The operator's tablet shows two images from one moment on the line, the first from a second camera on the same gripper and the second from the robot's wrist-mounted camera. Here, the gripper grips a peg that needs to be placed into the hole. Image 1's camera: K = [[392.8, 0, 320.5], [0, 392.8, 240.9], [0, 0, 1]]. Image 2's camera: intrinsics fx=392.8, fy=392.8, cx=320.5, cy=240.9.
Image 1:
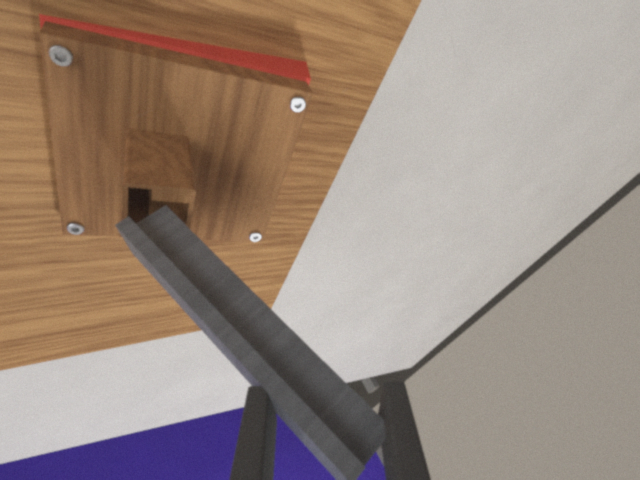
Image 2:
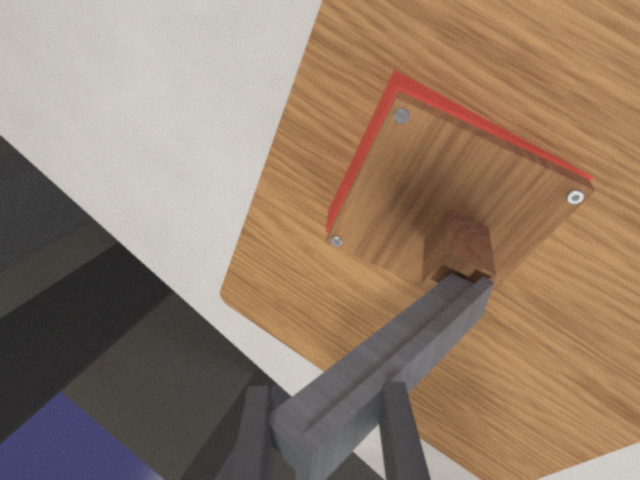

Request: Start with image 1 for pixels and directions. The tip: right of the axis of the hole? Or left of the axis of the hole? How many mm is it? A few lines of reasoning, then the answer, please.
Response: Tip at x=146, y=225, hole at x=158, y=211
Gap along the axis ≈ 5.2 mm
Pushed straight in, it lands at x=147, y=215
Its miss has a component of 11.5 px left
Scale that way ≈ 3.03 px/mm
Offset = 11.5 / 3.03 = 3.8 mm
Answer: 3.8 mm left
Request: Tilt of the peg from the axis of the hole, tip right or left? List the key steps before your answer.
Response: Tip at x=146, y=225
50 mm back along its center line: x=239, y=322
If it were straight, that would be at x=145, y=353
The difference has a component of 95.7 px right
At about 3.64 px/mm, that's 95.7 / 3.64 = 26.3 mm
Its rear end leans asin(26.3 / 50) = 32° that way, so its tip points left
Answer: left
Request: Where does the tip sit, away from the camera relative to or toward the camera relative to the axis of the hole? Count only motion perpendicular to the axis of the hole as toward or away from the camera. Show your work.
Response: Image 1: tip at x=146, y=225, hole at x=158, y=211
Image 2: tip at x=468, y=290, hole at x=457, y=281
Let g be the gap along the axis, d the offset away from image 1's camera, and s the offset to the right in image 1
s ≈ -3.8 mm
In image 1 it looks 4.9 mm out along the axis: 0.66 g + 0.75 d + 0.01 s = 4.9
In image 2 it looks 3.6 mm out along the axis: 0.68 g - 0.64 d - 0.36 s = 3.6
Solving: g = 5.2 mm, d = 2.0 mm
Answer: away
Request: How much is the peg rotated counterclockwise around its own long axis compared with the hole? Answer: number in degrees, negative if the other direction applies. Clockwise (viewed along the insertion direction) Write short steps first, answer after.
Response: Across its tip, its midline runs from x=124, y=239 to x=168, y=212
Matched to the hole, that would run from x=122, y=233 to x=169, y=218
So it's rolled about 21° counterclockwise
Answer: 21
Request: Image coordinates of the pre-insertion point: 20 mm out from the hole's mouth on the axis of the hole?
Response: x=159, y=252
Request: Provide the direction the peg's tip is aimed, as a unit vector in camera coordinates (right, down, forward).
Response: [-0.72, -0.61, 0.34]
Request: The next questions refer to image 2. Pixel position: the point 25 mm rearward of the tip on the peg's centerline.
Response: x=438, y=316
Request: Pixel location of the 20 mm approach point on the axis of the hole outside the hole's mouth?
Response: x=458, y=315
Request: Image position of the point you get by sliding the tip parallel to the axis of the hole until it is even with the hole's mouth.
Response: x=467, y=281
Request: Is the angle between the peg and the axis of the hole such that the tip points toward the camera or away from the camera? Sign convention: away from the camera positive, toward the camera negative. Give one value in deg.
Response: 18
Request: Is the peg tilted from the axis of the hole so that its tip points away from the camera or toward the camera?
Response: away
